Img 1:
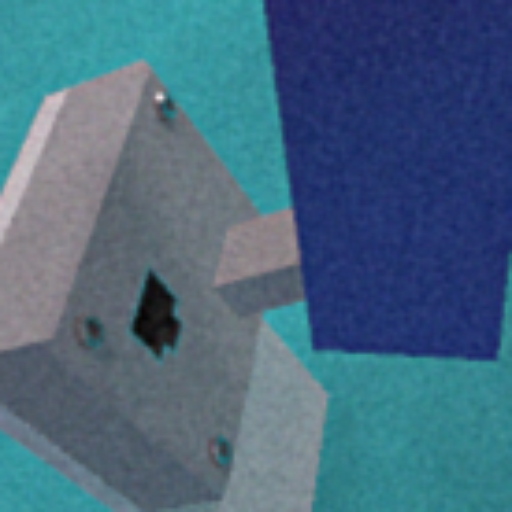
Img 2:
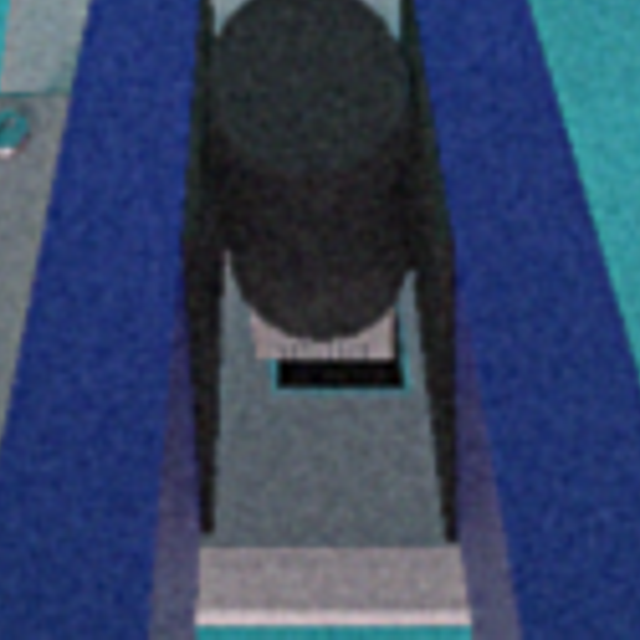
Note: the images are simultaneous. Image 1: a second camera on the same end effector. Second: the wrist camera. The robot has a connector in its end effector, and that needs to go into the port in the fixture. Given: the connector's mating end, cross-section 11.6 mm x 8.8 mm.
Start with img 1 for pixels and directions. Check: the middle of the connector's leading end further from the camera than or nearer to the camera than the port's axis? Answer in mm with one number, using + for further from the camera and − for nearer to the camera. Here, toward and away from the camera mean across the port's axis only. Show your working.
Img 1: tip at [232, 272], port at [154, 314]
Img 2: tip at [322, 315], port at [337, 345]
Let g be the gap along the axis, d the offset away from img 1's camera, and s the offset downward in img 1
s ≈ -2.8 mm
In img 1 it looks 11.8 mm out along the axis: 0.82 g + 0.57 d + 0.01 s = 11.8
In img 2 it looks -1.3 mm across the axis (right is positive): -0.78 d + 0.63 s = -1.3
Solving: g = 14.8 mm, d = -0.6 mm
So: -0.6
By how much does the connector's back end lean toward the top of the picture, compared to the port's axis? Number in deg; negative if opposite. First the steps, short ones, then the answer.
Tip at [232, 272]
10 mm back along its center line: [294, 255]
If it were straight, that would be at [294, 255]
The difference has a component of 0.3 px toward the top of the picture
At about 7.5 px/mm, that's 0.3 / 7.5 = 0.0 mm
Its back end leans asin(0.0 / 10) = 0° that way
So: 0
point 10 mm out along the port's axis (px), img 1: [211, 299]
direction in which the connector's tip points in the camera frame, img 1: [-0.91, 0.18, 0.36]
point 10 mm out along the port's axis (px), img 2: [336, 304]
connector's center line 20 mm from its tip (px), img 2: [315, 217]
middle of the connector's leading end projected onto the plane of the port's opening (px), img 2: [325, 376]
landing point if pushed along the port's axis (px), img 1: [146, 296]
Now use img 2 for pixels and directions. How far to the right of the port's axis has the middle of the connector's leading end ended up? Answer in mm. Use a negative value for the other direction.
-1.3
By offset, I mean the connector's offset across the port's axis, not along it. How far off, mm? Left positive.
1.3 mm
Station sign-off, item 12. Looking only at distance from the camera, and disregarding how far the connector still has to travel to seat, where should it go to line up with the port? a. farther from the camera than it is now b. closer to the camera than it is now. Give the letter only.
a
